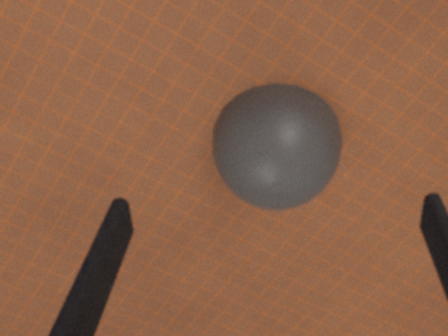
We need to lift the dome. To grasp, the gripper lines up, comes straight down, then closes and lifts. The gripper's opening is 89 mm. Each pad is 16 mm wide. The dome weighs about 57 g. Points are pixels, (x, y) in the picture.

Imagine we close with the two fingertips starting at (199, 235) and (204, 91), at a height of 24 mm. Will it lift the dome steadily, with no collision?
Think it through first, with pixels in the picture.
Way in: clear.
Between the pads: nothing. They close 3 mm to the side of it.
Answer: No
